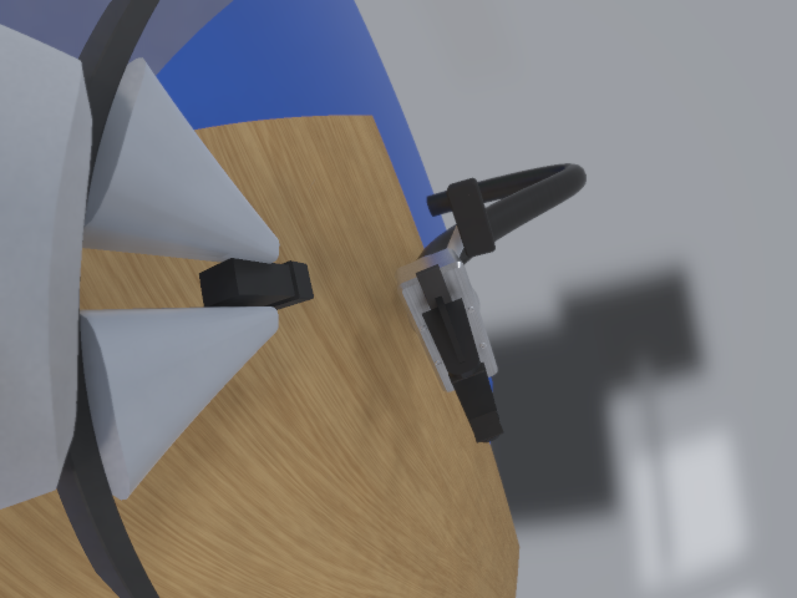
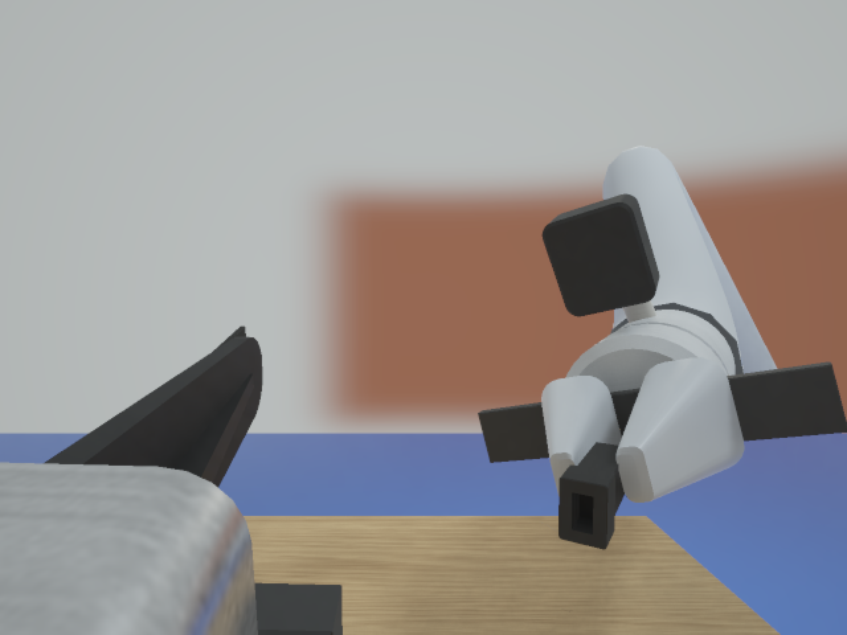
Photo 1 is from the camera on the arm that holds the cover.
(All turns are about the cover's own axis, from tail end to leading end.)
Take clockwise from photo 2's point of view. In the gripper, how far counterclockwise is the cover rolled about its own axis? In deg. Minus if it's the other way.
-15
